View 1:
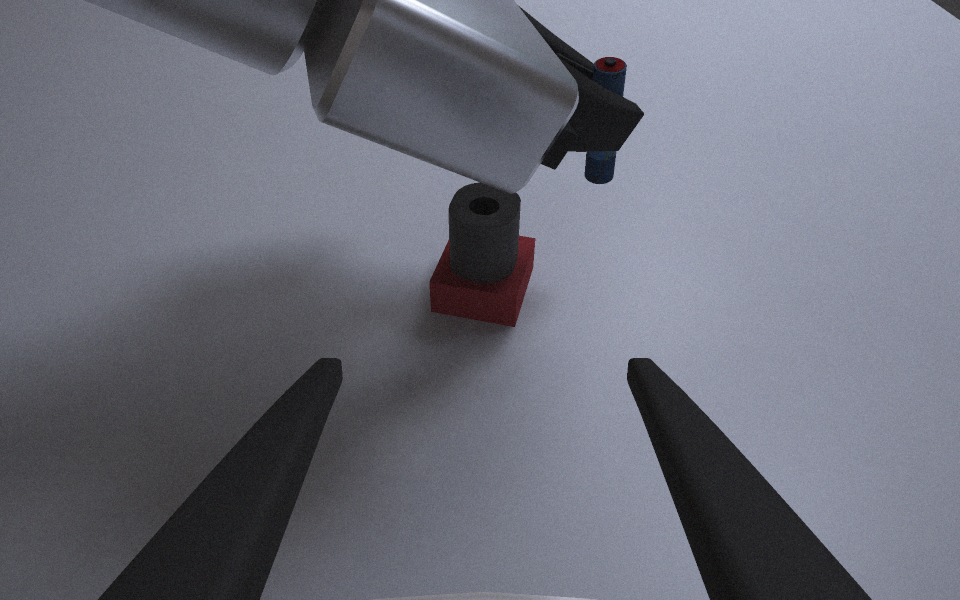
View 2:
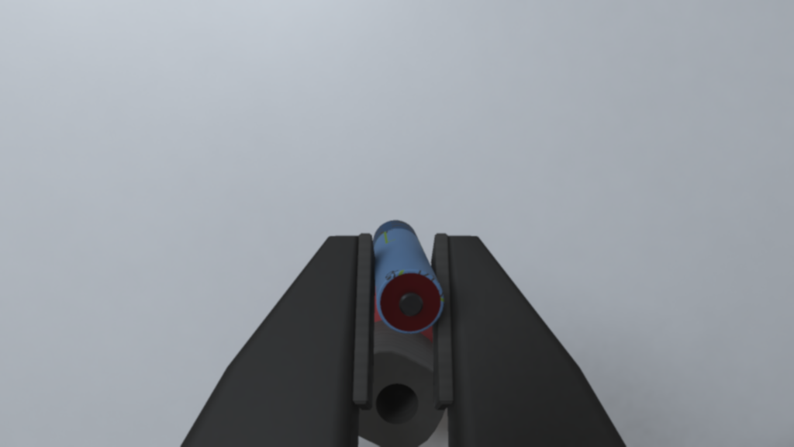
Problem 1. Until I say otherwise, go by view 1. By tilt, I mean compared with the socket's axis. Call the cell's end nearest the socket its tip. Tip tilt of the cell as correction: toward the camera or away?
As correction, the tip should be tilted 4° toward the camera.
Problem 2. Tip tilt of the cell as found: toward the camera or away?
As found, the tip is tilted 4° away from the camera.
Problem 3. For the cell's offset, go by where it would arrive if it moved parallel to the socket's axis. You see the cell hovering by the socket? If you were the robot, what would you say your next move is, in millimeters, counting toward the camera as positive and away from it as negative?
+15 mm
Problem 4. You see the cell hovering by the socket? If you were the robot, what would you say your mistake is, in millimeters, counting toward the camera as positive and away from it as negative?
-15 mm
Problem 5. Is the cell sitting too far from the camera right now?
Yes
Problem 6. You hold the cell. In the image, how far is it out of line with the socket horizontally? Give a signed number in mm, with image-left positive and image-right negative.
-40 mm
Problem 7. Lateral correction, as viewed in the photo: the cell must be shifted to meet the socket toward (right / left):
Left
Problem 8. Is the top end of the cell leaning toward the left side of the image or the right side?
Left side
